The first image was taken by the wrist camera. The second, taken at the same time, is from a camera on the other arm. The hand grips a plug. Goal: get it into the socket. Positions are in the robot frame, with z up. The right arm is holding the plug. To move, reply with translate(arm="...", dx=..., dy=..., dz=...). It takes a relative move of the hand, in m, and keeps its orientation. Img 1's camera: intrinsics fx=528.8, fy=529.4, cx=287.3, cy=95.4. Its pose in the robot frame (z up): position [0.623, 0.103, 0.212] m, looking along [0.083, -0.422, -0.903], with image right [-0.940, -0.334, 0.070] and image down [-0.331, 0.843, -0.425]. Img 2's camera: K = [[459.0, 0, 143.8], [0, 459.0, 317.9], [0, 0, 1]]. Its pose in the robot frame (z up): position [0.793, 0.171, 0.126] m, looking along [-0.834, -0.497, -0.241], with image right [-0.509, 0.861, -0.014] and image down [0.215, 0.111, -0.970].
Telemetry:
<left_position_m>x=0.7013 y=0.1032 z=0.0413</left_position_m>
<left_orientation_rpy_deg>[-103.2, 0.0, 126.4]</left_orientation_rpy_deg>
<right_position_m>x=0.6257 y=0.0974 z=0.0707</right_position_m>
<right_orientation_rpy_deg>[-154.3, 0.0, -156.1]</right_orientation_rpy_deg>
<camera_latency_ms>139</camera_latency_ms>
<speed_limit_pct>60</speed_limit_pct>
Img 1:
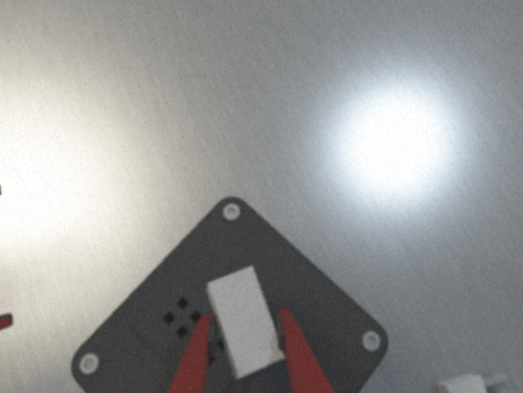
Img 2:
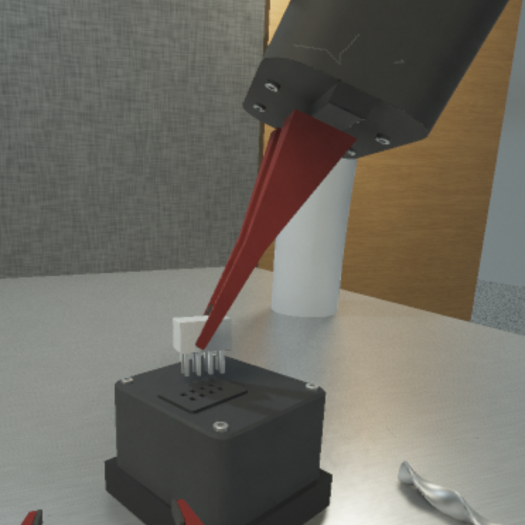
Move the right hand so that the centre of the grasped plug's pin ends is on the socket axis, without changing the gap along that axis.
translate(arm="right", dx=0.0106, dy=0.0047, dz=0.0000)
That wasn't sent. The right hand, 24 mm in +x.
translate(arm="right", dx=0.0240, dy=0.0000, dz=0.0000)
